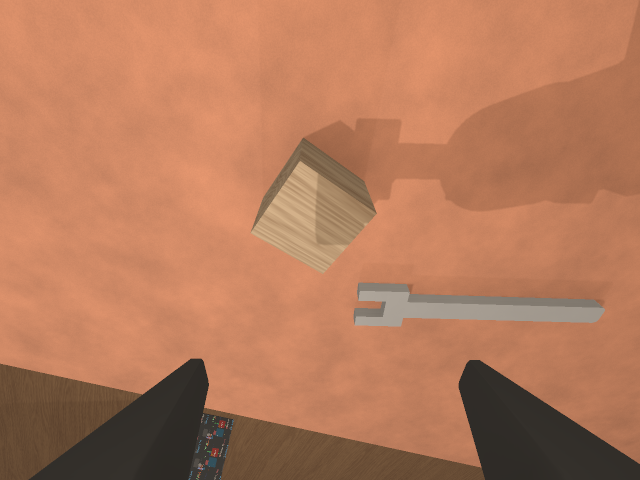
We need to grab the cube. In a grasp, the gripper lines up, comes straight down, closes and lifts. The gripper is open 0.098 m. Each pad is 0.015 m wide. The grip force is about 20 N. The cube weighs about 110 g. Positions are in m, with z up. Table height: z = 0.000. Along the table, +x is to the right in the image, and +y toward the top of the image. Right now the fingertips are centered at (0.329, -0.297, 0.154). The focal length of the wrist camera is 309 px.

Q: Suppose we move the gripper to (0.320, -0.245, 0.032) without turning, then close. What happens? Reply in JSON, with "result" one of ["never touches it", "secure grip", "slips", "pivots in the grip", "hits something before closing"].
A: {"result": "slips"}
